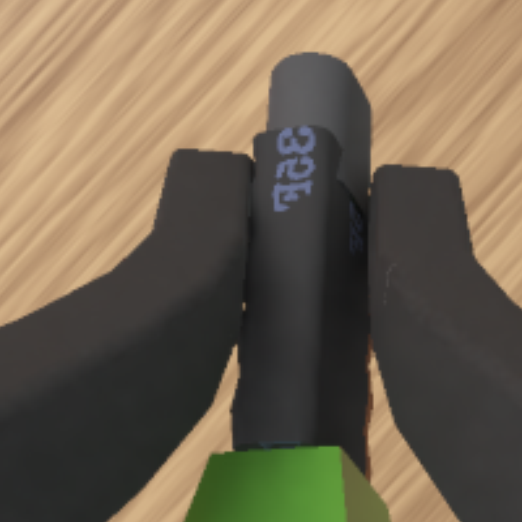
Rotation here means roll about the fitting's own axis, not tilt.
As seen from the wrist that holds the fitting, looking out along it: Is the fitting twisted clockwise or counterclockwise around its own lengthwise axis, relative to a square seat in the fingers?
counterclockwise
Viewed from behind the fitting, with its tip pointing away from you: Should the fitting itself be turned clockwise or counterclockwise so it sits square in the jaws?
clockwise
